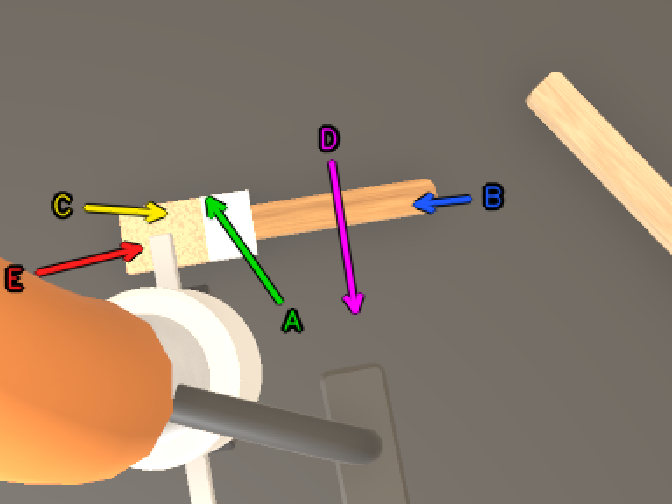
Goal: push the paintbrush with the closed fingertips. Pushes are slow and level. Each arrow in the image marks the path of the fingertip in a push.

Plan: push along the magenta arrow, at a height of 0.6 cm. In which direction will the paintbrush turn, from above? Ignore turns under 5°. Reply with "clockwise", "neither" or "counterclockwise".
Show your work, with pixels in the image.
The push goes from (331, 162) to (355, 310).
In the image, it goes mostly down.
The center of mass is at (257, 221).
The push's line passes right of the center of mass.
Pushing down, right of the center of mass, turns it clockwise.
Answer: clockwise
